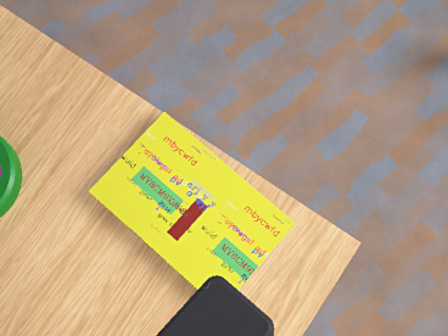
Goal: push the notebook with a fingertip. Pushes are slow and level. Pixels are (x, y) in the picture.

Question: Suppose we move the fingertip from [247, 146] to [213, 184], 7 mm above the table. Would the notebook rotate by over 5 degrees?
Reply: No
